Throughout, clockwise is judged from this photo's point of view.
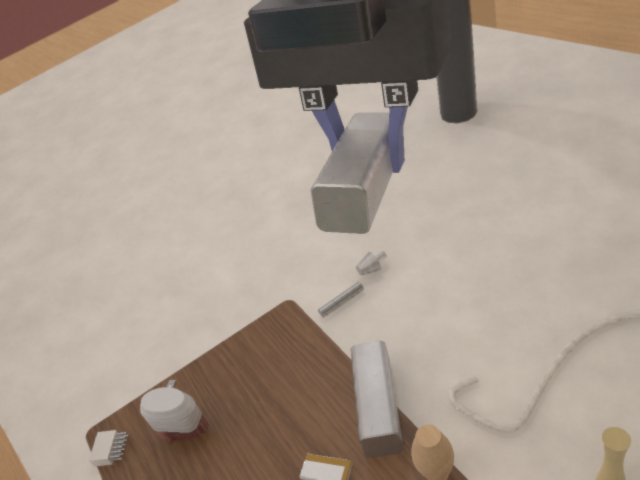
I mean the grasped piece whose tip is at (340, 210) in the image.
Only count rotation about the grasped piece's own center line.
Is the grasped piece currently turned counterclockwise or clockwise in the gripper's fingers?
clockwise
